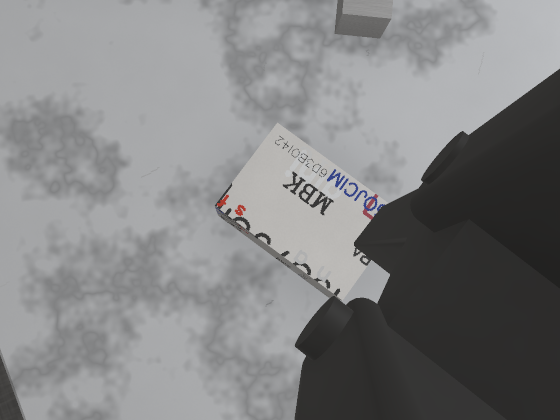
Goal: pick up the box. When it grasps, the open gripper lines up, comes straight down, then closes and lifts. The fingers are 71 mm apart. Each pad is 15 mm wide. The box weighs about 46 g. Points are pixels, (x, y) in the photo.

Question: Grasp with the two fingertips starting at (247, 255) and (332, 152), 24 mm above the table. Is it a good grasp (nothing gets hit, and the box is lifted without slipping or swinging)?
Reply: Yes
